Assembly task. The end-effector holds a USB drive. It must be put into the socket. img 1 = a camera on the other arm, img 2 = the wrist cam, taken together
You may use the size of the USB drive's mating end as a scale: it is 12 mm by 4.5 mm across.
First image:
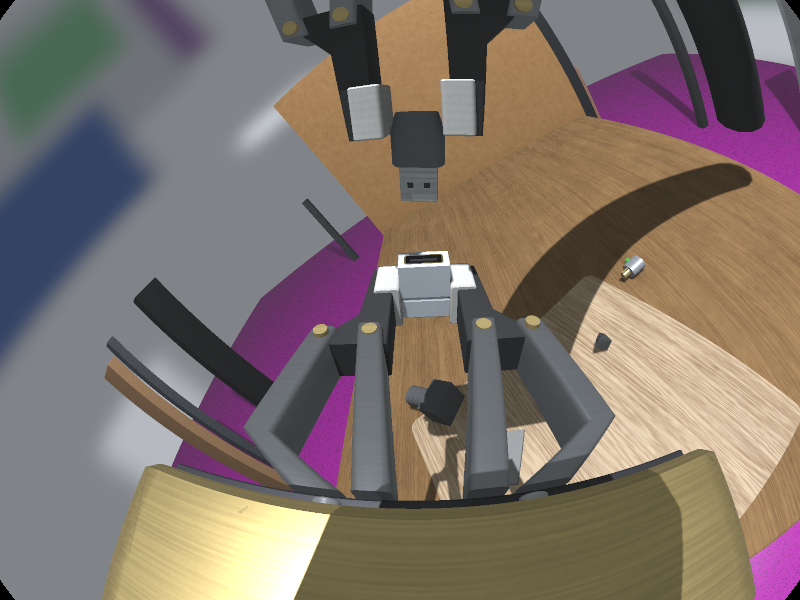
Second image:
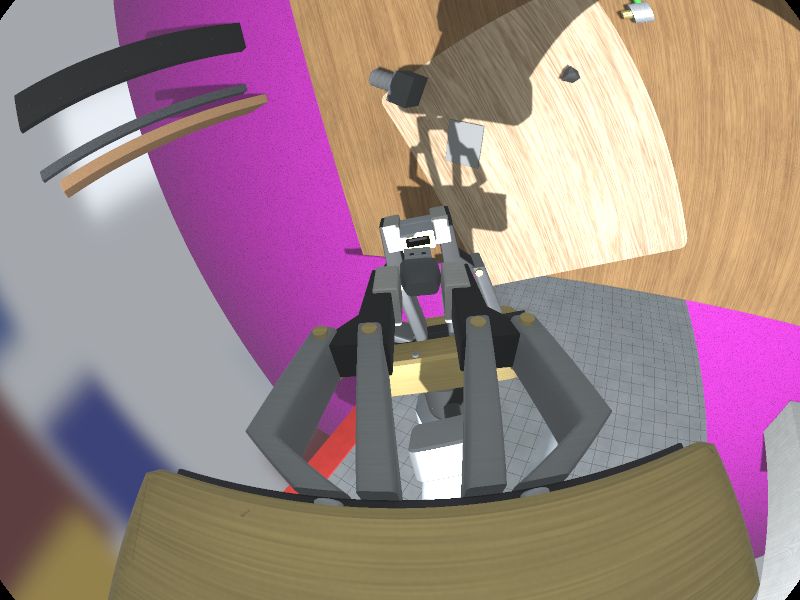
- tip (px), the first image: (419, 199)
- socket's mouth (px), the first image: (423, 259)
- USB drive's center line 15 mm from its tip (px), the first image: (418, 155)
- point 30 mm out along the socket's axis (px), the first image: (418, 175)
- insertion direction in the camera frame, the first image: [0.09, 0.78, 0.61]
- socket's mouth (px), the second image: (418, 241)
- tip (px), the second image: (417, 251)
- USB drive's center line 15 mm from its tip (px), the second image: (419, 269)
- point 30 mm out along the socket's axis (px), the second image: (420, 271)
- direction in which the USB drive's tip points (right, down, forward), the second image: [-0.02, -0.62, 0.78]
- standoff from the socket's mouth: 20 mm
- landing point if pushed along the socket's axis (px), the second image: (416, 233)
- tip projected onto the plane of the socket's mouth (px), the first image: (422, 252)
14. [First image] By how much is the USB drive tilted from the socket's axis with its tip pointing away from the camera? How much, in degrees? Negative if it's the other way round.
+2.0
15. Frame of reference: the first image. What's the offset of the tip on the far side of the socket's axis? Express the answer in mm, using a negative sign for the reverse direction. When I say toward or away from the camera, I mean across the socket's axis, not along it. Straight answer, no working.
+5
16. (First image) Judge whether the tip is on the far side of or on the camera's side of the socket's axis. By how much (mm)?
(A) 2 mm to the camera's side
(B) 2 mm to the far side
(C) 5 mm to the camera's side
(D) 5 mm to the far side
D
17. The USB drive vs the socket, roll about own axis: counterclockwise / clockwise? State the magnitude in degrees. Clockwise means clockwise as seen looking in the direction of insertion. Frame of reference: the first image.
7.3° clockwise
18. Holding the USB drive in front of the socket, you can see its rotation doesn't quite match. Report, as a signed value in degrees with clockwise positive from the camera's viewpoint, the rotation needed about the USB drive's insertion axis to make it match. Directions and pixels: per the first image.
-7.3 degrees
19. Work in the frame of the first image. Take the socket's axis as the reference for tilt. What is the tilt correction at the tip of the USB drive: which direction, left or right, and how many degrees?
Right, 1.8°
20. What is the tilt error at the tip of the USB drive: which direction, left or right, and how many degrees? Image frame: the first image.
Left, 1.8°
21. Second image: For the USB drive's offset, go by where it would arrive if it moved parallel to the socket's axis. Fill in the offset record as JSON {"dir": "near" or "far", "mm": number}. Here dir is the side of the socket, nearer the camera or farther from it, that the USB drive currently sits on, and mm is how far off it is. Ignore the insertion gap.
{"dir": "near", "mm": 5}
